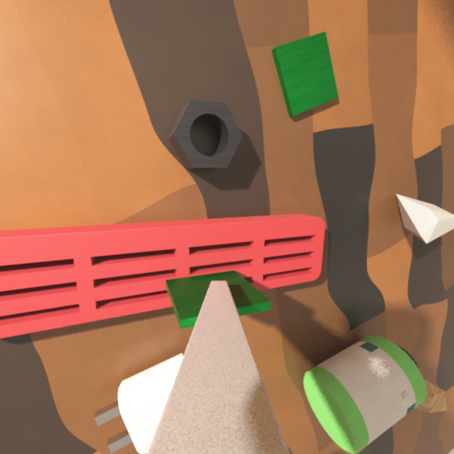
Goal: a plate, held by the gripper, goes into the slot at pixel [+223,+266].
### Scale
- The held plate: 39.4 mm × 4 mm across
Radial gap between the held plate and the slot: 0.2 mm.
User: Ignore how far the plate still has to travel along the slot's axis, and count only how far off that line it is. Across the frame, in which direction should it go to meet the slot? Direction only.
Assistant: right
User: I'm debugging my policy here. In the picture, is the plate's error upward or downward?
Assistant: Downward
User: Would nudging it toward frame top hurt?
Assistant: No
